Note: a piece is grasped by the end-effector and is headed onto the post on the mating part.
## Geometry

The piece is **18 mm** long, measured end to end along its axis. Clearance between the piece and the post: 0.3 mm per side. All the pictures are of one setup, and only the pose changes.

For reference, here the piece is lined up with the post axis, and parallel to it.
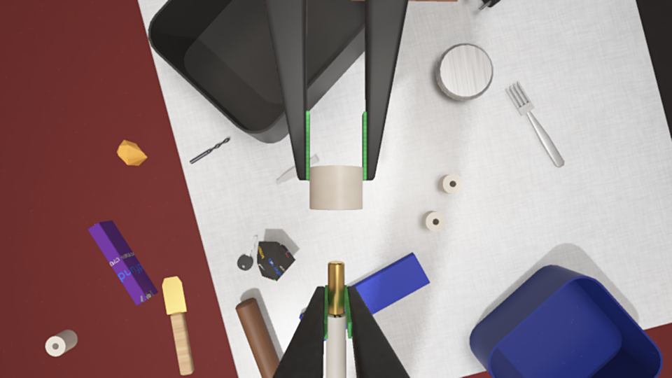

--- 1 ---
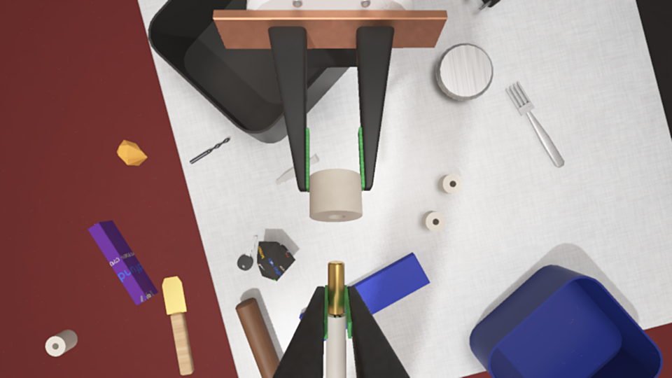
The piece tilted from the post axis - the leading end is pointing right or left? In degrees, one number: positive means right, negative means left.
+1
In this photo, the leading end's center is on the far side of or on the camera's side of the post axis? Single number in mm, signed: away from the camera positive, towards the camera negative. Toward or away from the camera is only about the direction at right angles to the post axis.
0
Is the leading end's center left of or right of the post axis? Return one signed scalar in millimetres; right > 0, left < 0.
0
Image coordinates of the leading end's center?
(336, 216)
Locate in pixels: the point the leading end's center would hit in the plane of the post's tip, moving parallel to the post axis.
(336, 261)

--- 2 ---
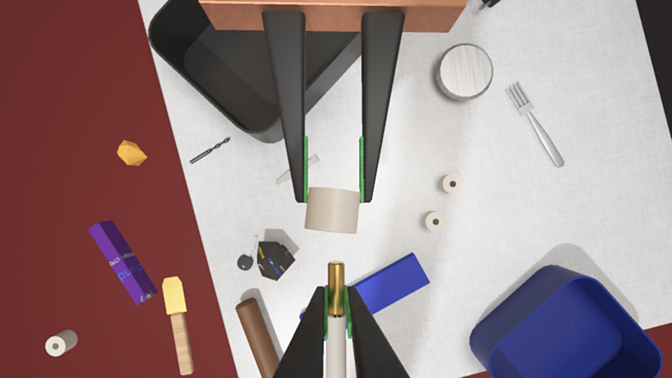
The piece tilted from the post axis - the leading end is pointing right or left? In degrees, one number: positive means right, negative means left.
-6
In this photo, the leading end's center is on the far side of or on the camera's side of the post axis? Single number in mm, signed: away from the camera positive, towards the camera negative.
+2
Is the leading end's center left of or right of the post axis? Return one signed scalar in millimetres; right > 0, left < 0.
-3
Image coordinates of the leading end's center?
(330, 230)
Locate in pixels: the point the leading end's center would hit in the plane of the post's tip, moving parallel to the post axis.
(330, 260)

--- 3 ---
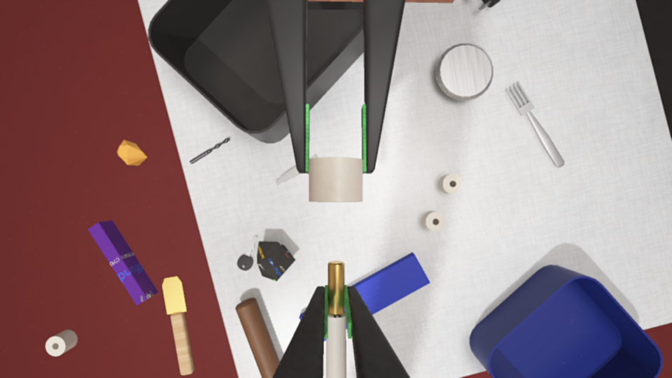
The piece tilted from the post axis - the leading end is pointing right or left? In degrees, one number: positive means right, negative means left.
0
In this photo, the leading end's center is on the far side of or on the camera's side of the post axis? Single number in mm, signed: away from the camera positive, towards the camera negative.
-1
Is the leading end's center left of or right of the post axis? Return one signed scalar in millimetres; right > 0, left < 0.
0
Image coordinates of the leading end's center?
(335, 201)
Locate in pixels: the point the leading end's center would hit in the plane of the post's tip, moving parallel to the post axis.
(335, 262)

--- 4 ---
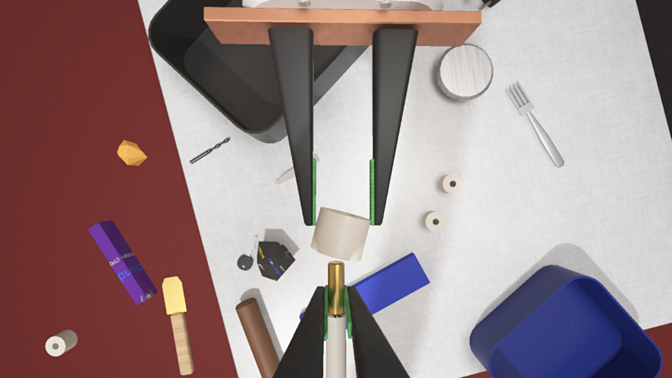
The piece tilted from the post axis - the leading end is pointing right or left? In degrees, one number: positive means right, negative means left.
-14
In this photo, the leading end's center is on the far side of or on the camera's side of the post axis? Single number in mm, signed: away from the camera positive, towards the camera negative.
+4
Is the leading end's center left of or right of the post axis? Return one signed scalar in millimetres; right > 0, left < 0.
0
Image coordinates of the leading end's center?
(335, 252)
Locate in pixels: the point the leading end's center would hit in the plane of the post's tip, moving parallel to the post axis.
(335, 260)

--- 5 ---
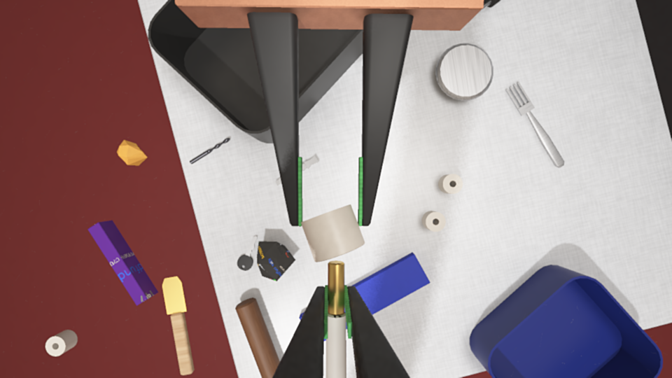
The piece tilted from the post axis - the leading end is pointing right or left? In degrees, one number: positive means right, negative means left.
+20
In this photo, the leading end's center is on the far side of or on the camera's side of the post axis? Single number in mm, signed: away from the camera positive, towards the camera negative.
0
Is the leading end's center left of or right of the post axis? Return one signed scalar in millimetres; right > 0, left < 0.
+2
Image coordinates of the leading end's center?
(340, 252)
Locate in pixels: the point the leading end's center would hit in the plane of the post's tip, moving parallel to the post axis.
(340, 262)

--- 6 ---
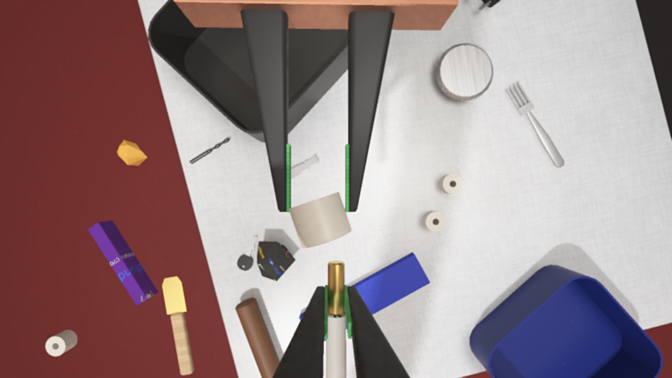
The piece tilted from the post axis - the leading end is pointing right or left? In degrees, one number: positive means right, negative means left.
+19
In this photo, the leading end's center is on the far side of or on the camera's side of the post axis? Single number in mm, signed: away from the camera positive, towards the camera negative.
+2
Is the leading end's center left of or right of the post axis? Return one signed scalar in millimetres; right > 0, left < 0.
-4
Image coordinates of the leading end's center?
(326, 238)
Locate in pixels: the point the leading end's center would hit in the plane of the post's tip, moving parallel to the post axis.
(326, 261)

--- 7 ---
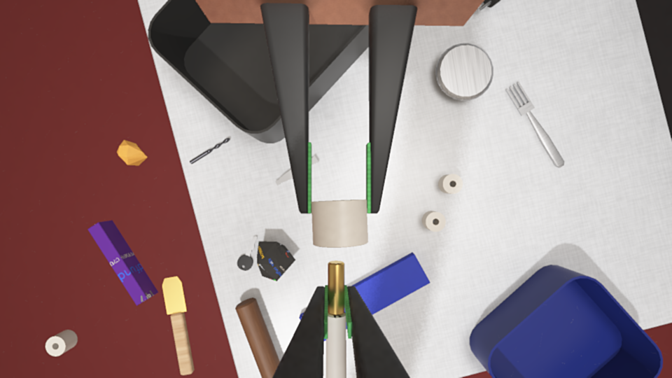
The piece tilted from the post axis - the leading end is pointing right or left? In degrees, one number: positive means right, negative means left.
+2
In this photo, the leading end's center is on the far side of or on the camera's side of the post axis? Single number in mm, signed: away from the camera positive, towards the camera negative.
-4
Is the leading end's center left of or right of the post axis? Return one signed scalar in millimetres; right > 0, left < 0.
+2
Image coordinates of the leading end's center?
(340, 243)
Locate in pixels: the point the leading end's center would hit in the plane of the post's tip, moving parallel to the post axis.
(340, 264)
